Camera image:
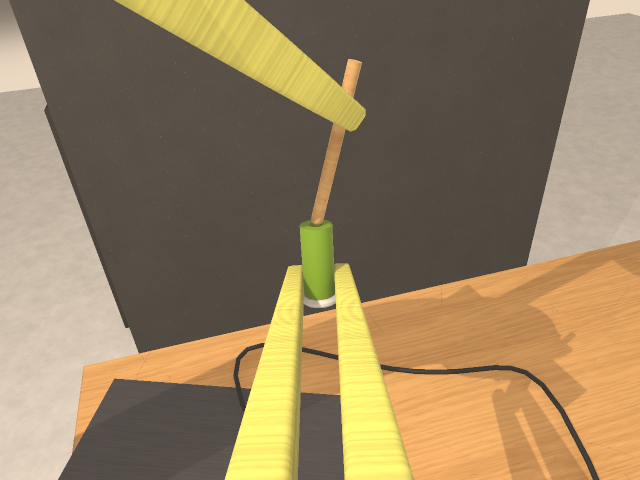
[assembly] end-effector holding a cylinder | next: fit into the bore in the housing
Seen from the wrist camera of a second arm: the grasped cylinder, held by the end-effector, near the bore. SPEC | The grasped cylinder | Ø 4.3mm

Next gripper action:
Tilt the cylinder's tail end 15° to the left and 9° further from the camera, pivoting on its tip. Then slide it straight in.
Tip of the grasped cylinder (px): (316, 223)
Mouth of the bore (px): (315, 224)
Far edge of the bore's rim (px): (315, 222)
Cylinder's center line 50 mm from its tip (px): (350, 81)
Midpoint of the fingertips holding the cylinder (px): (350, 115)
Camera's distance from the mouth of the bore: 18.1 cm
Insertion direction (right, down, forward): [0.05, 0.93, 0.35]
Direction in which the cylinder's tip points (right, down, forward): [-0.21, 0.85, 0.47]
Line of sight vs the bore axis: 71°
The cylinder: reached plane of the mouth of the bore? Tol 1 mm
Yes
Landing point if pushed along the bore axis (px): (316, 224)
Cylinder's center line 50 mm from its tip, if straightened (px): (307, 75)
